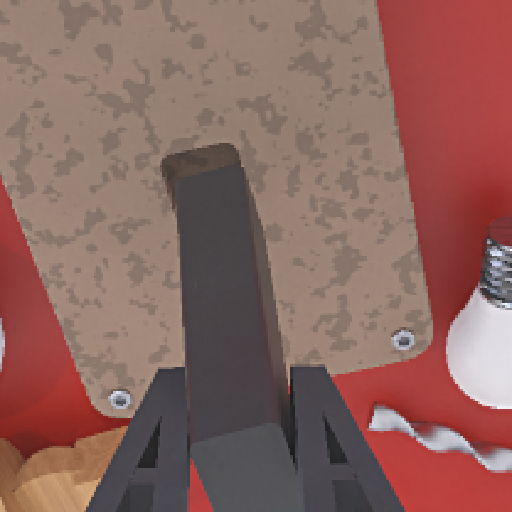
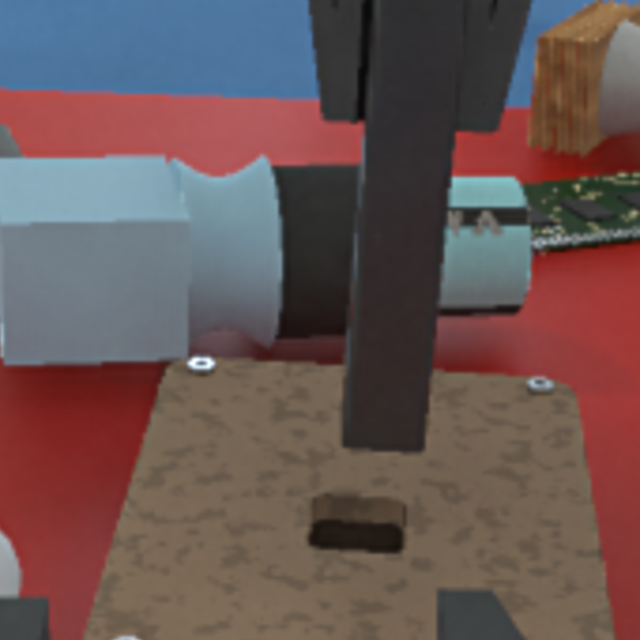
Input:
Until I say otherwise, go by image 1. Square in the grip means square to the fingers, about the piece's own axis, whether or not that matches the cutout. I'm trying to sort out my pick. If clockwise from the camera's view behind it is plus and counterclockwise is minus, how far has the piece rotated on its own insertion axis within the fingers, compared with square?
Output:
-14.7°
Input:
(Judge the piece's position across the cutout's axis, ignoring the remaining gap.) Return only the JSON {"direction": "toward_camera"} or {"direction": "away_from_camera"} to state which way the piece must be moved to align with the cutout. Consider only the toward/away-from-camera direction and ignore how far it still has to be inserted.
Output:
{"direction": "away_from_camera"}
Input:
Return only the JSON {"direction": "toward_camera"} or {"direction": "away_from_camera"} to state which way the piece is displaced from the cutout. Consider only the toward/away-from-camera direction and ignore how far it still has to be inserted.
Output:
{"direction": "toward_camera"}
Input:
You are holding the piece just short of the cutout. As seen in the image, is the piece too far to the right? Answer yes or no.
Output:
Yes
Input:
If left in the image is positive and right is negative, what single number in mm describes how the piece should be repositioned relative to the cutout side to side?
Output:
+1.7 mm
